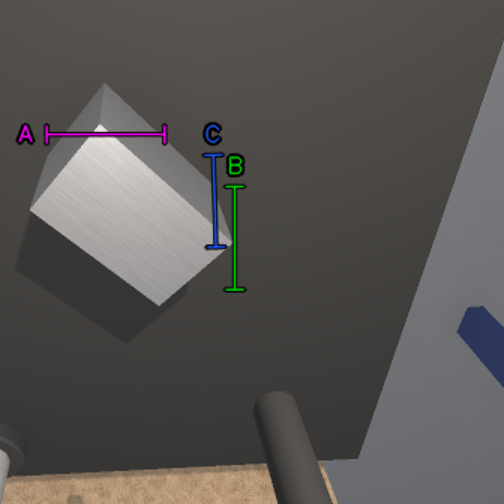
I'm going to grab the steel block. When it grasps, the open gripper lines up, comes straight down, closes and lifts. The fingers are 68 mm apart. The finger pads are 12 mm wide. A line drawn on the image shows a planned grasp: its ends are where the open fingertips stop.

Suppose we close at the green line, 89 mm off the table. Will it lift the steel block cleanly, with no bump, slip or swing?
No.
